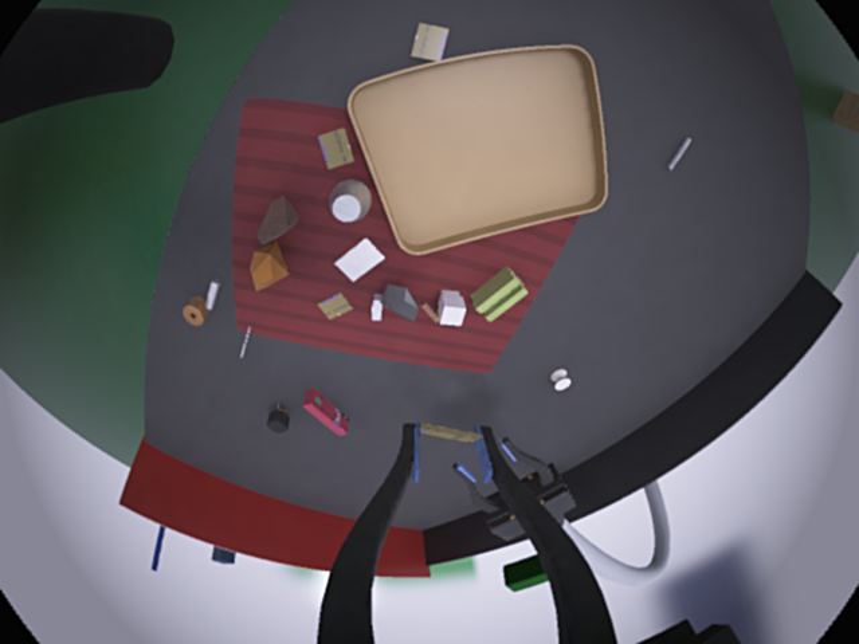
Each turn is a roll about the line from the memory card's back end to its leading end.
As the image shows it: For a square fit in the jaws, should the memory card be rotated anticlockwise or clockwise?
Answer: anticlockwise
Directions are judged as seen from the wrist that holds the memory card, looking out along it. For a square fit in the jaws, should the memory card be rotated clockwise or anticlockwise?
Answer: anticlockwise
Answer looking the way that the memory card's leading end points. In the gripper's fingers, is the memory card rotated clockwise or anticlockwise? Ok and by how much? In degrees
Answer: clockwise, 9°
